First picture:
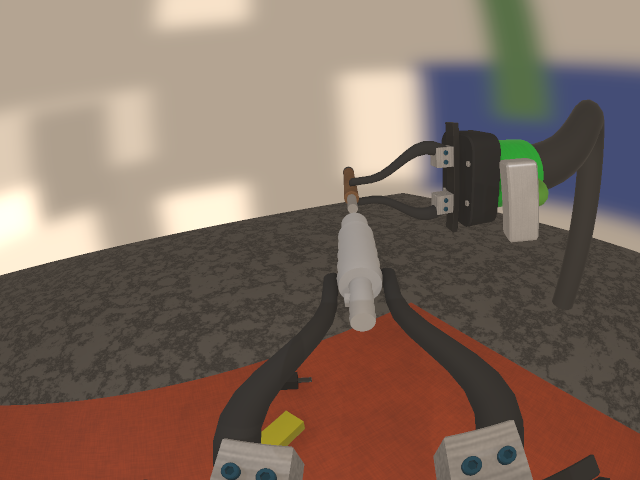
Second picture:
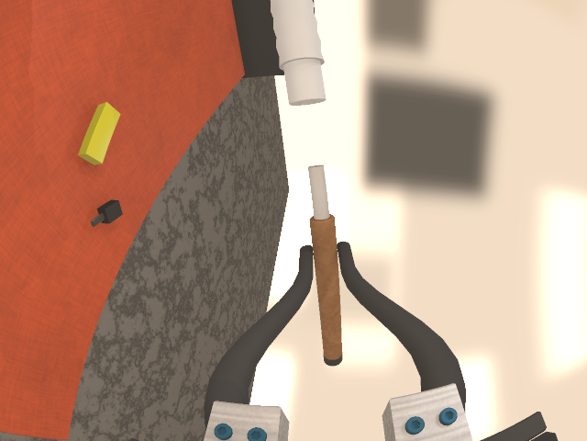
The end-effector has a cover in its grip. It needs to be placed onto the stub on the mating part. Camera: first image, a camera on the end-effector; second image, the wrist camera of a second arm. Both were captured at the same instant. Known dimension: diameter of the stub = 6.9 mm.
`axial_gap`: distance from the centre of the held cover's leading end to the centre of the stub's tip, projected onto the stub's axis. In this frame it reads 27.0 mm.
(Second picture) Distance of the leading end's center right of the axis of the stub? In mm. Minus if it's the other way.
0.0
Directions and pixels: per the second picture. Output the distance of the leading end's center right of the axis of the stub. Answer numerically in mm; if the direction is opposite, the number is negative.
0.0
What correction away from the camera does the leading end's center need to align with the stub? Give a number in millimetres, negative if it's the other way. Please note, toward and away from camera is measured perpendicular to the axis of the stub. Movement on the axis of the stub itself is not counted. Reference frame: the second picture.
0.0
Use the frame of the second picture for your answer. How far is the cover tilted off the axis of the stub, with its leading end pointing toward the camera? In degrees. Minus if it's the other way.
0
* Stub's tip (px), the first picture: [352, 208]
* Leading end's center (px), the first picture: [354, 224]
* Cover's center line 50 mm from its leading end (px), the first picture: [359, 271]
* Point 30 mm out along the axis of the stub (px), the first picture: [354, 226]
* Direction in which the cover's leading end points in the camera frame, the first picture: [0.09, -0.43, 0.90]
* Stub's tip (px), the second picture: [316, 166]
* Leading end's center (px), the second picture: [307, 102]
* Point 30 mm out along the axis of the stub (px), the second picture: [306, 95]
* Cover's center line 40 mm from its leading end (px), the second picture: [294, 17]
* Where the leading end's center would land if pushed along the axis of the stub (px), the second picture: [316, 166]
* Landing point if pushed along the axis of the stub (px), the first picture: [352, 208]
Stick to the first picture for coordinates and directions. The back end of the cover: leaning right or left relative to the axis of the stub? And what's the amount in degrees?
0°
